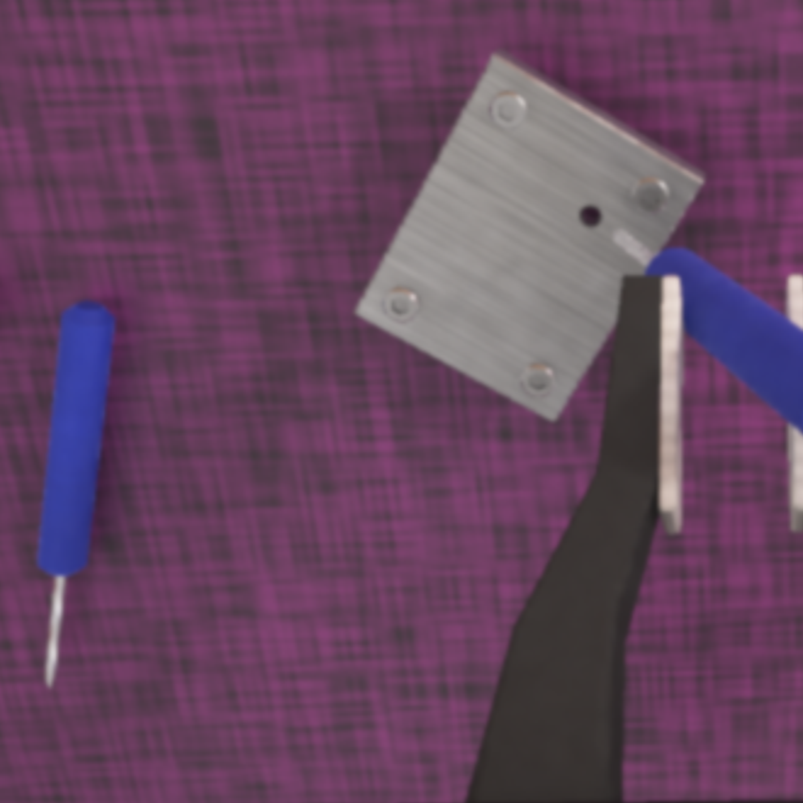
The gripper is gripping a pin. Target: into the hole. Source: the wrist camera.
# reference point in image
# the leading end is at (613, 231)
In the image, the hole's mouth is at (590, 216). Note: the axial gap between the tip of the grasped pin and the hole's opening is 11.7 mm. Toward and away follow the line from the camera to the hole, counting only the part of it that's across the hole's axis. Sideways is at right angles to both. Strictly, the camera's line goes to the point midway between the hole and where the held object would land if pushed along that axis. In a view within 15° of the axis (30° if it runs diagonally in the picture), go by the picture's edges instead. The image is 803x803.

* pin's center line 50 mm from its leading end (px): (748, 337)
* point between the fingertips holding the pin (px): (733, 293)
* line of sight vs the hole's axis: 15.6 deg
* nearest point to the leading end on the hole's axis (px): (581, 237)
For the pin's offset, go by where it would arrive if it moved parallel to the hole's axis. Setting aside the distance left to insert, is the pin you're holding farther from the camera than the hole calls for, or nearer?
Nearer
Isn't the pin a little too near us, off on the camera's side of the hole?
Yes
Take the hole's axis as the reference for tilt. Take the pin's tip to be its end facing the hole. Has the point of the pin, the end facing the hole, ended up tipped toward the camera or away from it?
Away from it
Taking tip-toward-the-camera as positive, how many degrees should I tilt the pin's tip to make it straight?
10.2 degrees
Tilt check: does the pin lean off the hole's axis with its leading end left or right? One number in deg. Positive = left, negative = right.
+17.9
